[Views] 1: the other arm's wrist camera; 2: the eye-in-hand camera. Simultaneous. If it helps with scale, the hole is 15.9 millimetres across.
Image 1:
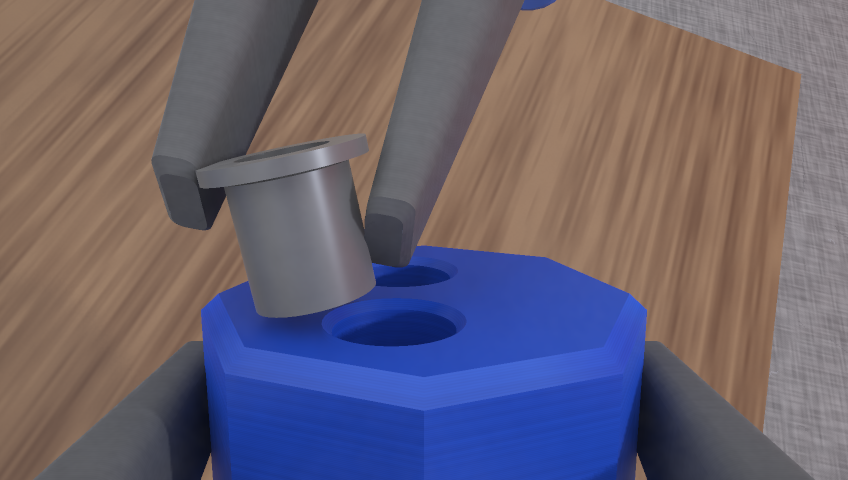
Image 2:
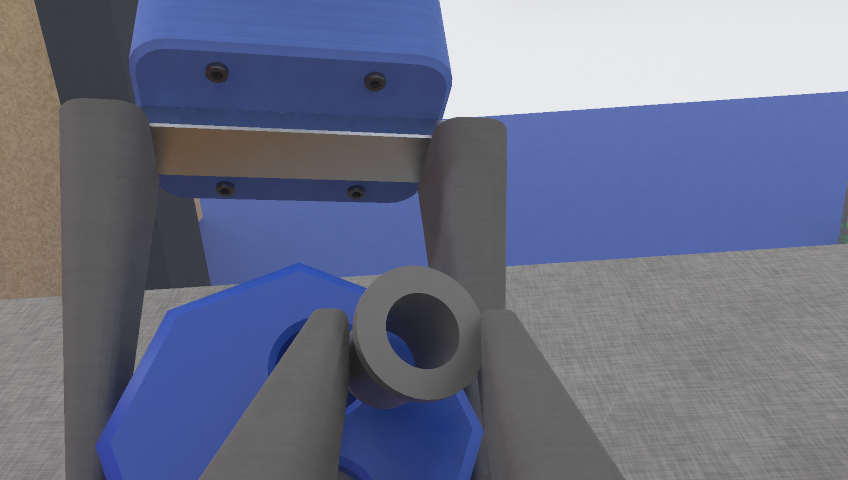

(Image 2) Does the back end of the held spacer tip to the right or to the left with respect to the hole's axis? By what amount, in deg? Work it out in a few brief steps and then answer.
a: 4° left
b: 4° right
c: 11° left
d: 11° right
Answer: Leading end at (382, 363)
10 mm back along its center line: (403, 346)
If it were straight, that would be at (391, 345)
The difference has a component of 11.7 px to the right
At about 6.3 px/mm, that's 11.7 / 6.3 = 1.9 mm
Its back end leans asin(1.9 / 10) = 11° that way, so its leading end points to the left
So: d
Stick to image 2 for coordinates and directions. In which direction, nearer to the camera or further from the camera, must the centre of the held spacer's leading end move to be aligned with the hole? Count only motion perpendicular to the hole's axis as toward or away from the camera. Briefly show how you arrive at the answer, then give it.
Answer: Image 2: leading end at (382, 363), hole at (322, 366)
Image 1: leading end at (316, 295), hole at (394, 320)
Let g be the gap along the axis, d the offset away from image 2's camera, and s the offset to the right in image 2
s ≈ 9.4 mm
In image 2 it looks 2.7 mm out along the axis: 0.28 g + 0.95 d - 0.12 s = 2.7
In image 1 it looks 3.3 mm out along the axis: 0.94 g - 0.3 d + 0.13 s = 3.3
Solving: g = 3.2 mm, d = 3.1 mm
So: nearer
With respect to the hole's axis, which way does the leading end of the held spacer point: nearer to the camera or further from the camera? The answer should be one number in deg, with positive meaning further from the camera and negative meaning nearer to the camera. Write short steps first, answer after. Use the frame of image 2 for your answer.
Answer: Leading end at (382, 363)
10 mm back along its center line: (403, 346)
If it were straight, that would be at (391, 345)
The difference has a component of 3.8 px further from the camera
At about 6.01 px/mm, that's 3.8 / 6.01 = 0.6 mm
Its back end leans asin(0.6 / 10) = 3° that way, so its leading end points nearer to the camera
So: -3
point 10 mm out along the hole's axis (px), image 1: (393, 243)
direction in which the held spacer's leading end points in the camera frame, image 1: [0.20, 0.96, 0.21]
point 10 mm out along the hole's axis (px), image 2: (326, 349)
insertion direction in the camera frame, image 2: [-0.19, 0.43, 0.88]
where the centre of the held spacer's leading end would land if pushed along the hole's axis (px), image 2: (379, 368)
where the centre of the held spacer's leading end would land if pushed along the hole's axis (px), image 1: (317, 318)
